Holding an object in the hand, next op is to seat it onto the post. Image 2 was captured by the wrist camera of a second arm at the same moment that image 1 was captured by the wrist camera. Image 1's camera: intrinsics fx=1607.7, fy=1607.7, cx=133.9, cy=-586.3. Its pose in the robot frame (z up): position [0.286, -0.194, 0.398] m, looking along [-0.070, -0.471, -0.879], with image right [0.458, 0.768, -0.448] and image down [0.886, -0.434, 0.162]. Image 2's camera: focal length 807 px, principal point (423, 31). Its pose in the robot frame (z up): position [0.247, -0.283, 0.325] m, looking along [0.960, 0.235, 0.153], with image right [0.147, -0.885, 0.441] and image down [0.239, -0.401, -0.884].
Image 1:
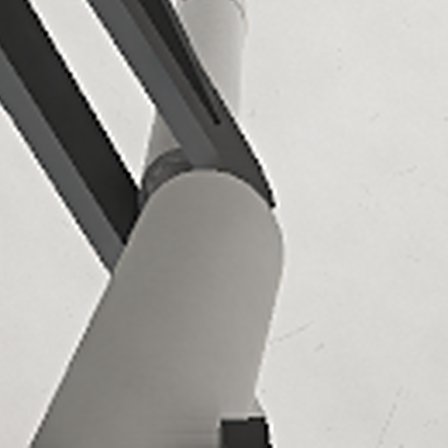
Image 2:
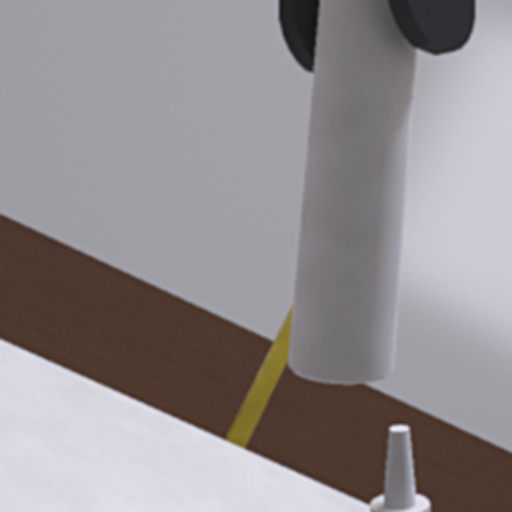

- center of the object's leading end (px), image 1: (210, 246)
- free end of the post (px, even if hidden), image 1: (175, 291)
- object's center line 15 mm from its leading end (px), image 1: (176, 342)
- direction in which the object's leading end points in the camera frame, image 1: [0.19, 0.10, 0.98]
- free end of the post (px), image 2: (399, 428)
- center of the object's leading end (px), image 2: (340, 368)
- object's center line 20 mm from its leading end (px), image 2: (356, 170)
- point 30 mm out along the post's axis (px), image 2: (397, 138)
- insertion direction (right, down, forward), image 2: [0.01, 0.98, -0.18]
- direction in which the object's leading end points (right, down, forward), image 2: [-0.07, 0.99, -0.12]
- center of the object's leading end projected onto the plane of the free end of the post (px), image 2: (340, 438)
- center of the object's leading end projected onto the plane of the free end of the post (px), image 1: (213, 210)
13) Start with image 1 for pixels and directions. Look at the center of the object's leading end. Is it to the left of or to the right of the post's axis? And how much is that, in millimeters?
2.2 mm right
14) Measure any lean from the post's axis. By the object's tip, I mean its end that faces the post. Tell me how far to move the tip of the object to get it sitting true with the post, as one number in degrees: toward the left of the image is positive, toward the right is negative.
6.1°
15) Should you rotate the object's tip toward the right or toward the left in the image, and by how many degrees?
Toward the left, 6.1°
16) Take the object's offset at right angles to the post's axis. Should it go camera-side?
No.
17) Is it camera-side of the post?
Yes.
